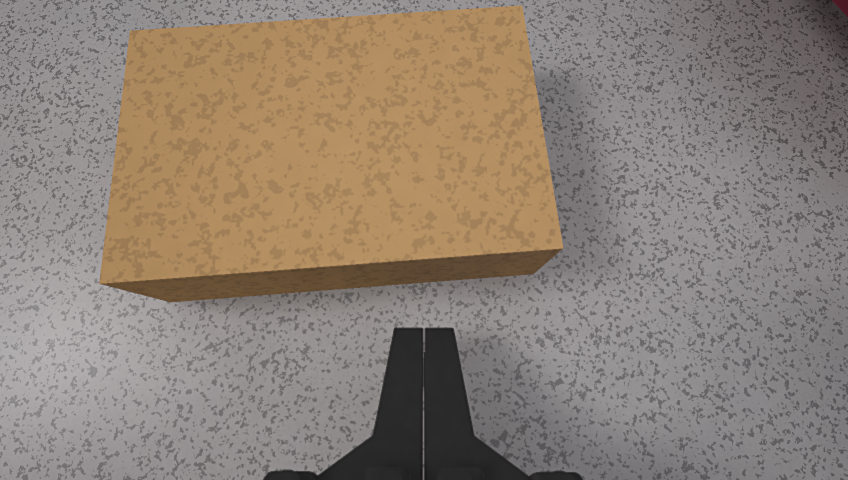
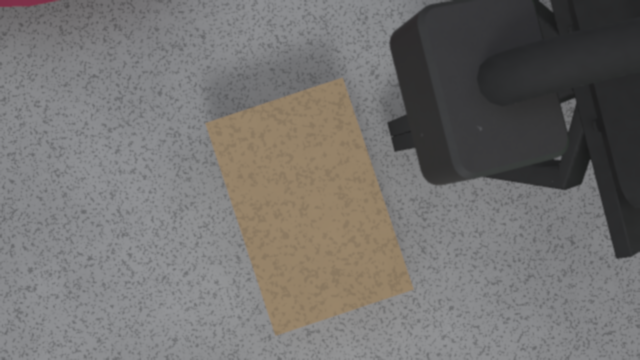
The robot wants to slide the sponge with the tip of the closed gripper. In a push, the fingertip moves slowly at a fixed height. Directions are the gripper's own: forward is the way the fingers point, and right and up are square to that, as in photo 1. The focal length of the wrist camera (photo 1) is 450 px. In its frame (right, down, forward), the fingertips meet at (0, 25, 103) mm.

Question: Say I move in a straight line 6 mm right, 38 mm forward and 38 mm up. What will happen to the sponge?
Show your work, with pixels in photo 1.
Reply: The push goes from (423, 350) to (447, 139).
In photo 1, it goes mostly up.
The center of mass is at (341, 158). Projected to the push's height, it's at (343, 165).
The push's line passes right of the center of mass.
Pushing up, right of the center of mass, turns it counterclockwise.
Answer: It slides, and turns counterclockwise by about 35° (seen from above).

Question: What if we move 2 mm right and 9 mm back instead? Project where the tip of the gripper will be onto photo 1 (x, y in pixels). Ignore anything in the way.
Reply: (432, 380)
